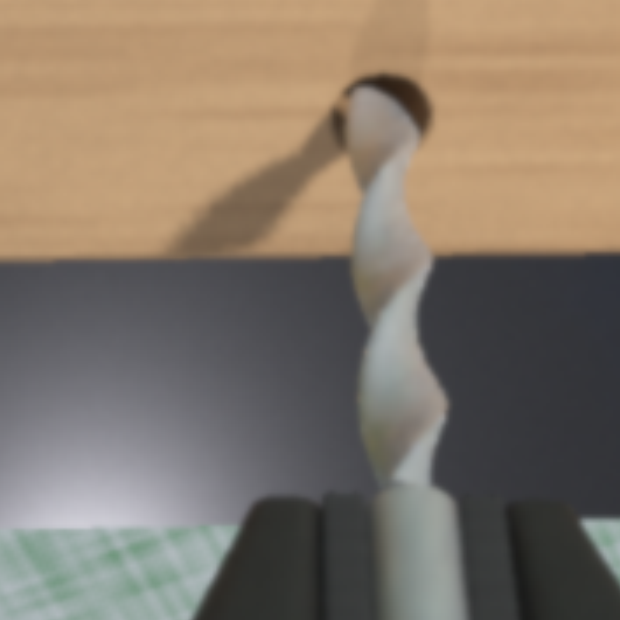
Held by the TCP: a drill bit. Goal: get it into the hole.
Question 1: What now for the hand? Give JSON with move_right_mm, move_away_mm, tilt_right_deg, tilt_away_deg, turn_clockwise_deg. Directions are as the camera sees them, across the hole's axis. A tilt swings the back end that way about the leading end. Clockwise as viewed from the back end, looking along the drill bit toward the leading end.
{"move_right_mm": 0.0, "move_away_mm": 0.8, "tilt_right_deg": 2, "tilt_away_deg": -3, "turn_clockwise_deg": 0}
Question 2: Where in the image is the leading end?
(380, 109)
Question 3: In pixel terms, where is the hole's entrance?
(381, 118)
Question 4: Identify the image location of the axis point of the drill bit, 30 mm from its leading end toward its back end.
(407, 478)
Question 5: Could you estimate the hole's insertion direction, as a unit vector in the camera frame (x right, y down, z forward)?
[-0.03, -0.46, 0.89]
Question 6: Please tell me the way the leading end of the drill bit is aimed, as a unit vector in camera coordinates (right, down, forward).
[0.01, -0.51, 0.86]
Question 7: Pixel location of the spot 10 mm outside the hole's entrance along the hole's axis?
(395, 214)
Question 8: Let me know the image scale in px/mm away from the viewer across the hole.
13.6
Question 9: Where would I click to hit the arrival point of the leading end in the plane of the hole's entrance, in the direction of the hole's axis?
(380, 107)
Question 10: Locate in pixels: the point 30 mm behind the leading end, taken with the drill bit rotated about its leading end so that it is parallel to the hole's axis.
(430, 450)
